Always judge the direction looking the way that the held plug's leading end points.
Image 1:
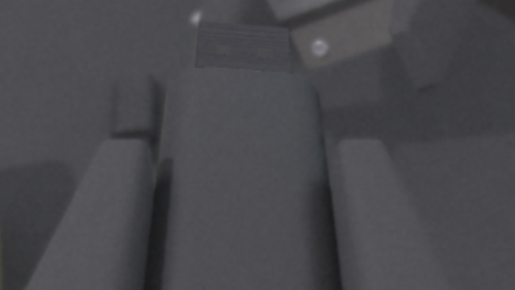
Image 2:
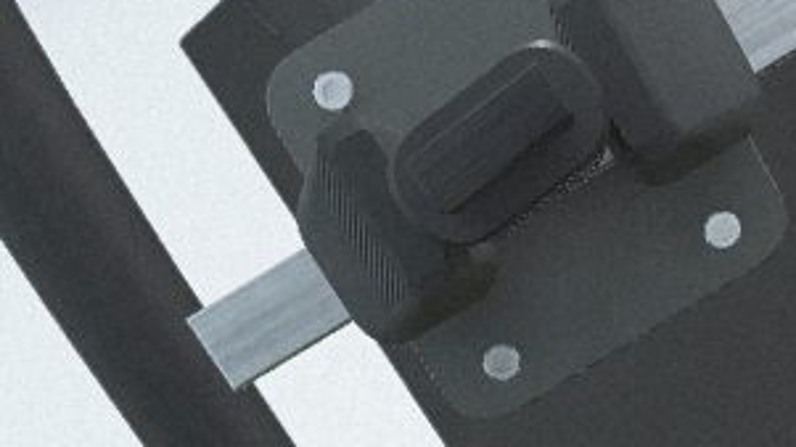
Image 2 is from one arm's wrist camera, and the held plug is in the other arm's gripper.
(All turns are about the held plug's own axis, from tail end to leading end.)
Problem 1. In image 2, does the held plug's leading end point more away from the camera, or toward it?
Toward
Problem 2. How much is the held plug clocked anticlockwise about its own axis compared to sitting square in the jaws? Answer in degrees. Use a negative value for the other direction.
-6
